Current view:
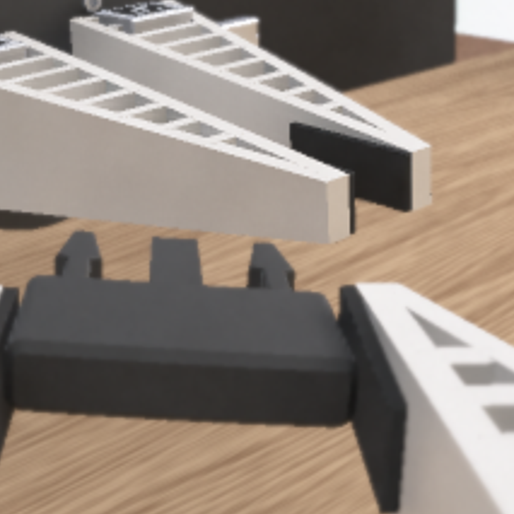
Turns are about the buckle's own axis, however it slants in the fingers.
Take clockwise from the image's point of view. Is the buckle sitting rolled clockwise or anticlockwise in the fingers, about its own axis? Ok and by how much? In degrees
4° clockwise

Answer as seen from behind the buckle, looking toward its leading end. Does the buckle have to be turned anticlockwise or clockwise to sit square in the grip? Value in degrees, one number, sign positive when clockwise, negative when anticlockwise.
-4

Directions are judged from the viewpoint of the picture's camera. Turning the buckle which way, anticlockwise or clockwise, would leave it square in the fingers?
anticlockwise
